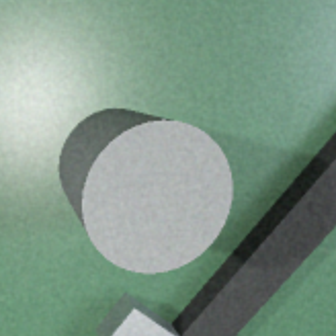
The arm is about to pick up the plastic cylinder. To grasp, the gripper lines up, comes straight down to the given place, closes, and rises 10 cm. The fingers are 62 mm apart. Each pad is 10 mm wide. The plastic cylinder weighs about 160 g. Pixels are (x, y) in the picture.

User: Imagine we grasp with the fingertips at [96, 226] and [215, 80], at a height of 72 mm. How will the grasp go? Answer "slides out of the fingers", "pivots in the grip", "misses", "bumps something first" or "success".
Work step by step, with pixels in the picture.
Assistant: Way in: a finger hits the plastic cylinder at [113, 248].
Answer: bumps something first
